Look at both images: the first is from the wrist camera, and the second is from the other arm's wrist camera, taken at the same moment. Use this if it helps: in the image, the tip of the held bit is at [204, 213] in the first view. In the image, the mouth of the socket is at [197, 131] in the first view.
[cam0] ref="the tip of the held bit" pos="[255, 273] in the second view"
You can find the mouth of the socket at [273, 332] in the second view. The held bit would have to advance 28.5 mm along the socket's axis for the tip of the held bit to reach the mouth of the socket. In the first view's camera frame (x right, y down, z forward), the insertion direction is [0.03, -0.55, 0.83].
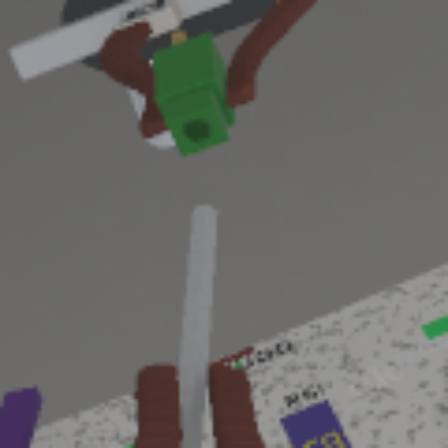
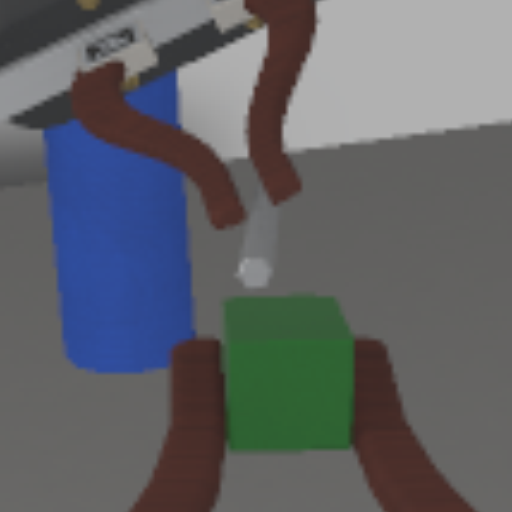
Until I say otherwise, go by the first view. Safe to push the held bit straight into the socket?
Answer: Not yet. Tilt the held bit's rear end 5° right, pivoting on its tip. Twist it 3° counterclockwise, as seen from its rear end. Move the held bit 1.2 mm farther from the camera. Then push it straight in.
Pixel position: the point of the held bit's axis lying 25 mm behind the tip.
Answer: [196, 310]
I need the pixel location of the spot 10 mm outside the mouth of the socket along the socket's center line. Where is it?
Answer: [199, 160]
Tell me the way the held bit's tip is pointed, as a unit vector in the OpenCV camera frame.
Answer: [0.11, -0.58, 0.81]
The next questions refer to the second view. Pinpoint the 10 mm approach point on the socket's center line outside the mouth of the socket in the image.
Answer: [268, 312]
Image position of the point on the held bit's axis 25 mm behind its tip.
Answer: [260, 238]
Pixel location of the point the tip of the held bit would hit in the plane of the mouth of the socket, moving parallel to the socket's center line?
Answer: [268, 324]
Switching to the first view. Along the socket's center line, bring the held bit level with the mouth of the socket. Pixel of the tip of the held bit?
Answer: [198, 126]
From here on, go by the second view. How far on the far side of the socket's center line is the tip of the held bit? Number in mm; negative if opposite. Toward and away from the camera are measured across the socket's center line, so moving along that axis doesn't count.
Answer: -1.2
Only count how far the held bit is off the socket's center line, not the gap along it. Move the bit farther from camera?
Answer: Yes
